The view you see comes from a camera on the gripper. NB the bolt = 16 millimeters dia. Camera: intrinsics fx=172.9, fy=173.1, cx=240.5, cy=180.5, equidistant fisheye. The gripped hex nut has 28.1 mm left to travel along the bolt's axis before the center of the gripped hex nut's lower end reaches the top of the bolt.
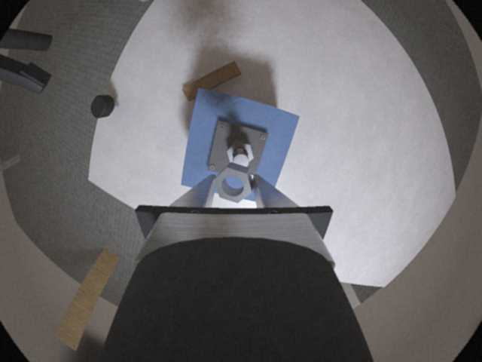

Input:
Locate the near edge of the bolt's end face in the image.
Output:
(240, 154)
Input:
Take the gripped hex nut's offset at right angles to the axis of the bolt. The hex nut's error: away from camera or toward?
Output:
Away from the camera.
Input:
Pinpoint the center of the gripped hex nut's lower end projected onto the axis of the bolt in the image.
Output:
(242, 172)
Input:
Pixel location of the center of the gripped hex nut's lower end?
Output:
(236, 179)
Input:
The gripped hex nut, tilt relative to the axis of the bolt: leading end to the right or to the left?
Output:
right
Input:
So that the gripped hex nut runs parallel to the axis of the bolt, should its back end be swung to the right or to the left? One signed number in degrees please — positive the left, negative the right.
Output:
-11
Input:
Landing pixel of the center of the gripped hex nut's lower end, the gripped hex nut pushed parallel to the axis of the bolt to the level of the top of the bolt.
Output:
(235, 167)
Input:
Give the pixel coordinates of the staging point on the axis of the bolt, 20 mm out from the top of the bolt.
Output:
(241, 169)
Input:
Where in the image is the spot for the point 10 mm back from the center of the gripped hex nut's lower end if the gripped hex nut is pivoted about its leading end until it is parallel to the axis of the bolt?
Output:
(236, 184)
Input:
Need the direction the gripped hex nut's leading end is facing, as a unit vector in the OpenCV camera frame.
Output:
[0.17, -0.40, 0.90]
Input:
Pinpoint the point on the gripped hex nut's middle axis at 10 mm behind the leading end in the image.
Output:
(233, 184)
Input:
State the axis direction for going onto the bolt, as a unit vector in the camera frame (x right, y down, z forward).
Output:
[-0.03, -0.41, 0.91]
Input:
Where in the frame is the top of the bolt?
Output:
(241, 161)
